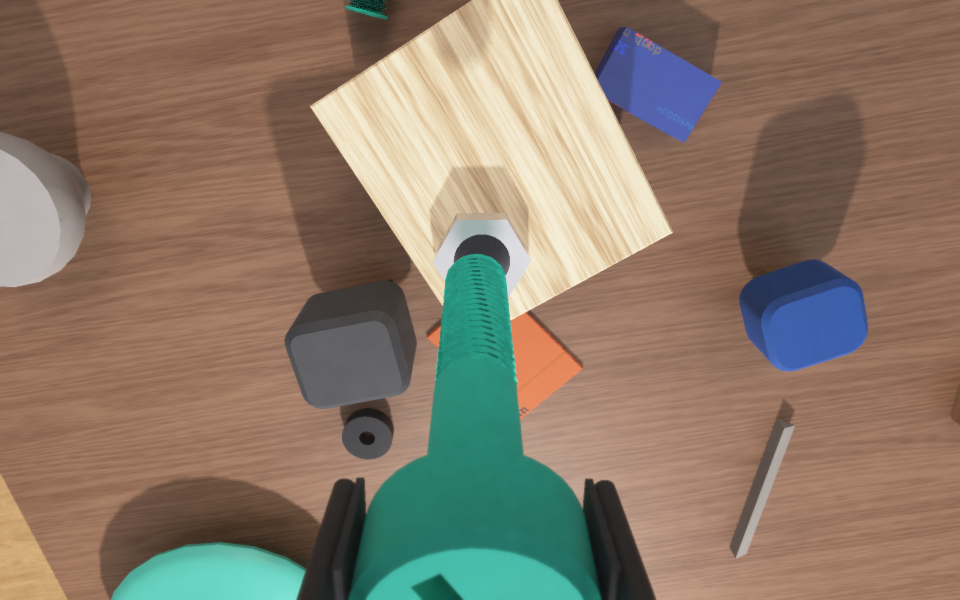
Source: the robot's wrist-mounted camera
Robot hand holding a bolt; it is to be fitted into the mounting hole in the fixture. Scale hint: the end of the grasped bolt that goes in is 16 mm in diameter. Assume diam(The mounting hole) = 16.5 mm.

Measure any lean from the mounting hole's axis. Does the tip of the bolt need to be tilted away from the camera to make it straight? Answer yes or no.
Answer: yes

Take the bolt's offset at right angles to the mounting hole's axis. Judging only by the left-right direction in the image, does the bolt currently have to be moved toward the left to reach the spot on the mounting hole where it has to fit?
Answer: No

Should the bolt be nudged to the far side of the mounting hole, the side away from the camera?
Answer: Yes

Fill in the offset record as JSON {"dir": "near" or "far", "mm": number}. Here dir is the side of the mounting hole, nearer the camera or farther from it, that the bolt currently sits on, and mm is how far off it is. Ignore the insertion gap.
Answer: {"dir": "near", "mm": 2.7}

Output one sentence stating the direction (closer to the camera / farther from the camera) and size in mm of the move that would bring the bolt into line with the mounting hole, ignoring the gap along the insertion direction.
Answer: Move it 2.7 mm farther from the camera.
